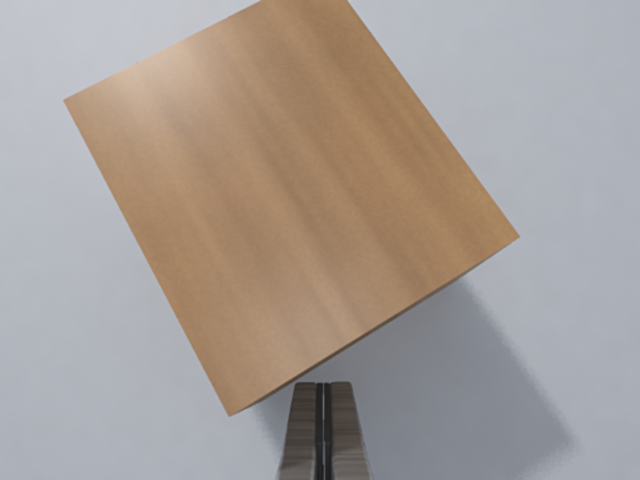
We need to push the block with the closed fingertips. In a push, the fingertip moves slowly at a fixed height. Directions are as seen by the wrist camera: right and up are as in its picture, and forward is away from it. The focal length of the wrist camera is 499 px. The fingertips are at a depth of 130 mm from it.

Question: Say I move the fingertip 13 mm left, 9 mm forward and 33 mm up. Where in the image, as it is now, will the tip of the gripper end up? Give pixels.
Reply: [276, 287]

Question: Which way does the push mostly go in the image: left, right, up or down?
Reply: up

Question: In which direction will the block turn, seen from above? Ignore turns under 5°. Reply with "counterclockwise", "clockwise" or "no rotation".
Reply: clockwise

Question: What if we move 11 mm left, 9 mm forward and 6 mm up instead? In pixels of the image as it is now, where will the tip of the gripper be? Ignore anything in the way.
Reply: [282, 386]
